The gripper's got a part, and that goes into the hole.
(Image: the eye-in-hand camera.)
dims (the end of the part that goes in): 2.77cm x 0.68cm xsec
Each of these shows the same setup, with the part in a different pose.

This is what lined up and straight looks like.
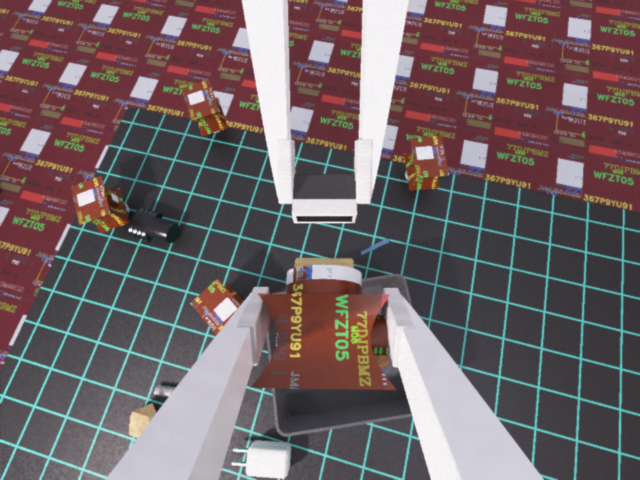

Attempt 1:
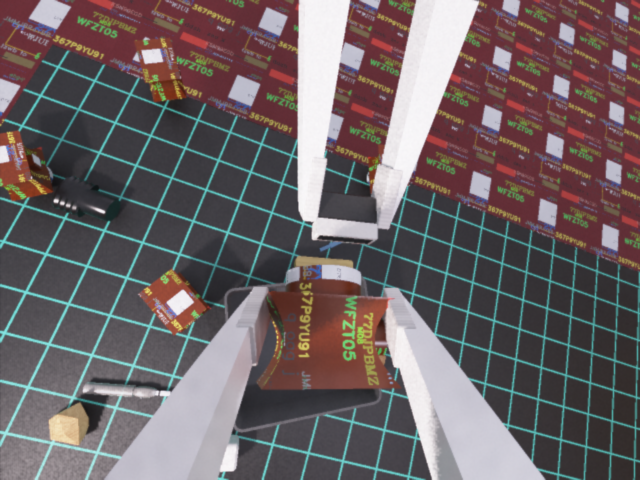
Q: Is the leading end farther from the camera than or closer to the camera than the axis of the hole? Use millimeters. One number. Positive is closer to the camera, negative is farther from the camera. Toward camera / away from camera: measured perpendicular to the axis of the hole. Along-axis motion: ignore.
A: 6.8
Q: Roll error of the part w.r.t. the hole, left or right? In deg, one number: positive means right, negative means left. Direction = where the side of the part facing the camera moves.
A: -1
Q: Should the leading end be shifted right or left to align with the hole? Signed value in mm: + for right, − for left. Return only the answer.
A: 10.4
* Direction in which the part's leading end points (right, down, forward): [0.01, -0.94, 0.35]
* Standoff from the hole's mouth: 12.5 mm
